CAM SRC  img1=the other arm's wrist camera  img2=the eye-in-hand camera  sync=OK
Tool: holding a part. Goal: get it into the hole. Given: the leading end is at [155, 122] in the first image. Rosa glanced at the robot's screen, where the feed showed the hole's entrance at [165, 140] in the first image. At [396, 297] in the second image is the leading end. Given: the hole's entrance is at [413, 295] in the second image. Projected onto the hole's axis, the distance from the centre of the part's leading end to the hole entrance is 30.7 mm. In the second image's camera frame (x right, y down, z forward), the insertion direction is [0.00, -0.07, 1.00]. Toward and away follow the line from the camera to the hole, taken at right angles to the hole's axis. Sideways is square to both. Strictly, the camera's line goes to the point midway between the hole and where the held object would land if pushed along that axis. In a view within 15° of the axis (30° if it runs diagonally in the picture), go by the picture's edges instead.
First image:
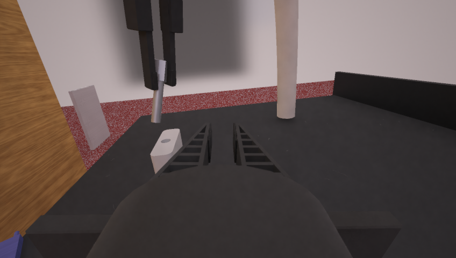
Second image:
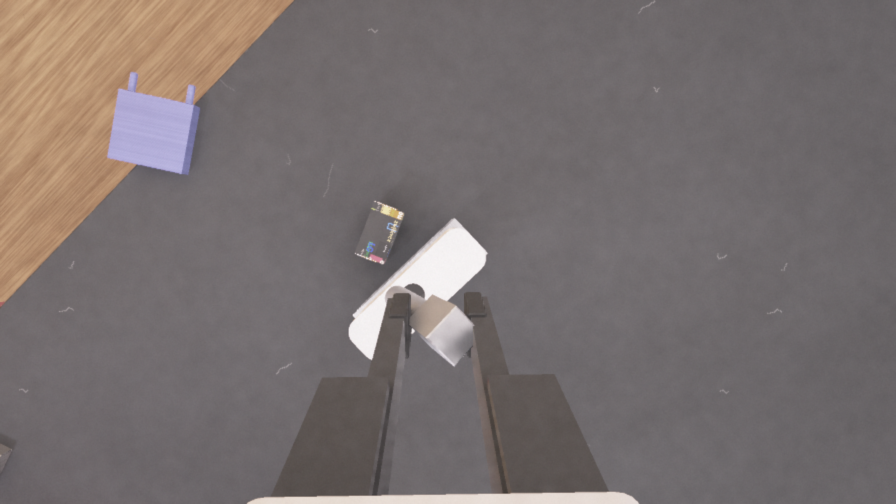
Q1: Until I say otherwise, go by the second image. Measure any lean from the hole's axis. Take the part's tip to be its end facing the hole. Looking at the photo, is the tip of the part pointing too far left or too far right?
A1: It's pointing too far left.
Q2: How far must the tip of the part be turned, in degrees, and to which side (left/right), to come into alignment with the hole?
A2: 19 degrees, right
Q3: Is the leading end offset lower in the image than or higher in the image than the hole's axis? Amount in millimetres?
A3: 3.5 mm higher
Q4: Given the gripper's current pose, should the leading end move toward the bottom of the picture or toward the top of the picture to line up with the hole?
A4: Down
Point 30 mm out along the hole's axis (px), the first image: [161, 121]
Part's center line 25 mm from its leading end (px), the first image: [157, 104]
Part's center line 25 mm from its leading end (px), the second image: [410, 306]
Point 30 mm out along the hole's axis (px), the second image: [410, 304]
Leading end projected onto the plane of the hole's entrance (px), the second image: [401, 289]
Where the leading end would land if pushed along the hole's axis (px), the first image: [160, 142]
